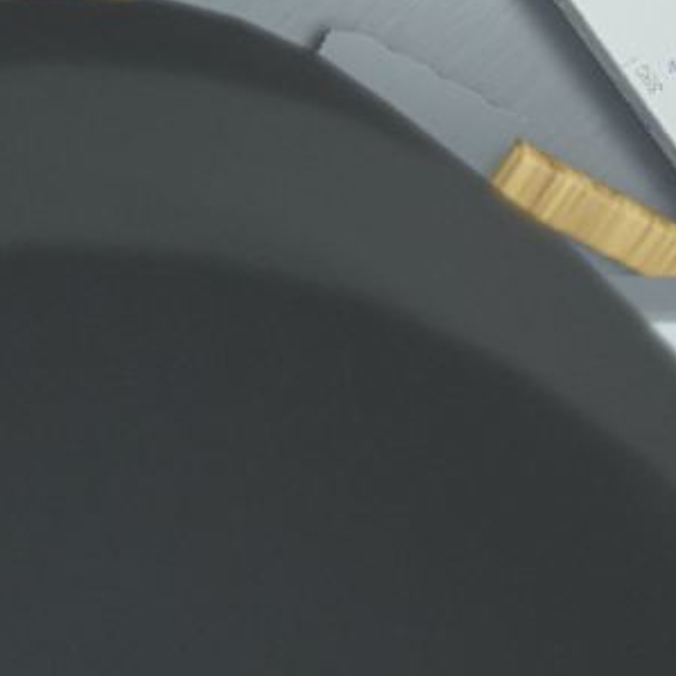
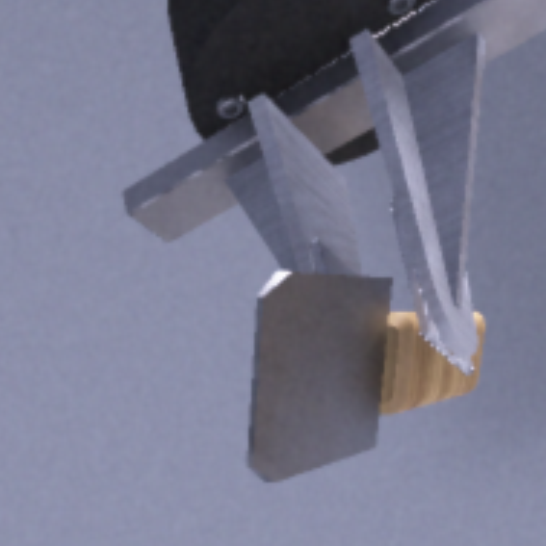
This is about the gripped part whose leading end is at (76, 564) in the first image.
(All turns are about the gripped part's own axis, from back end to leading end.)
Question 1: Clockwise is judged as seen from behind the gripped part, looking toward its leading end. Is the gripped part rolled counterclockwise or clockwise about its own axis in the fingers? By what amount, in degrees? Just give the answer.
26 deg counterclockwise
